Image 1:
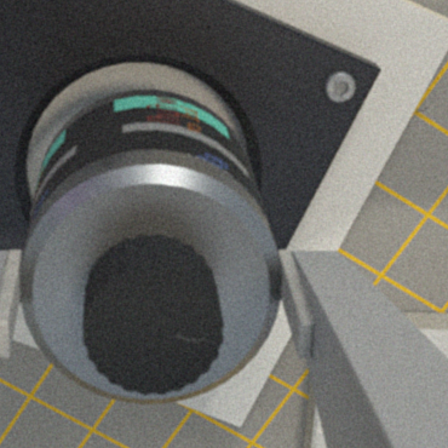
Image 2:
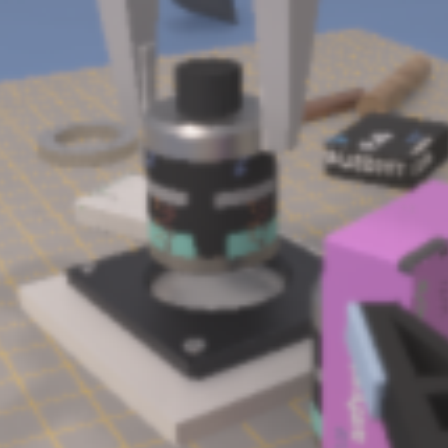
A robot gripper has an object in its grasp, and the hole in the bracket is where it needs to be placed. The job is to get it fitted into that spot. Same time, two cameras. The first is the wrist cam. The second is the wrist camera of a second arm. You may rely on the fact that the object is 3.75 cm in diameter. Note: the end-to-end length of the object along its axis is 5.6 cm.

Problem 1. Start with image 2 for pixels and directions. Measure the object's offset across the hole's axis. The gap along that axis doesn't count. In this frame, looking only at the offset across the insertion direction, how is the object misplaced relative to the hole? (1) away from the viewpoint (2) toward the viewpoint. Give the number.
1
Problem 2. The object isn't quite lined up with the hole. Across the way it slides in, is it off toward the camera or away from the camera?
away
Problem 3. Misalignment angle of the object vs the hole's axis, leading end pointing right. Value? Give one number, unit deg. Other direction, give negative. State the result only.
0
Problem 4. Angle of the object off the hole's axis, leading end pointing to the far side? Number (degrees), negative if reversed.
0
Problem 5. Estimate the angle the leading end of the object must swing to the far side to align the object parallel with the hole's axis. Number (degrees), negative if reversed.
0
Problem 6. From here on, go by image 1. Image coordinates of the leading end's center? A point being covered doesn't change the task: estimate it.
[145, 190]
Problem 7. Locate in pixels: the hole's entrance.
[138, 176]
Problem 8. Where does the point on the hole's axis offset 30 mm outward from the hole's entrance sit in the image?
[141, 238]
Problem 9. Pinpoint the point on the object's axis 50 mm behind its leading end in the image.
[152, 313]
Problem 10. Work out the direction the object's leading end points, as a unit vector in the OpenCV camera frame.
[0.00, -0.39, 0.92]
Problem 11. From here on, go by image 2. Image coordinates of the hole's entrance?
[217, 273]
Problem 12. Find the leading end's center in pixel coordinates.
[214, 251]
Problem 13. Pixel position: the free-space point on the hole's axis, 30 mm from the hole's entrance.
[213, 178]
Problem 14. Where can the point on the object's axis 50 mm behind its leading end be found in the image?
[208, 87]
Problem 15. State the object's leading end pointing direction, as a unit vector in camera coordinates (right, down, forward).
[0.02, 0.95, 0.32]
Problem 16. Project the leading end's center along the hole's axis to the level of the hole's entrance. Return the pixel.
[215, 272]
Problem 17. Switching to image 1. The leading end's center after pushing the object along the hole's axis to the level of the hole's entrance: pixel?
[144, 178]
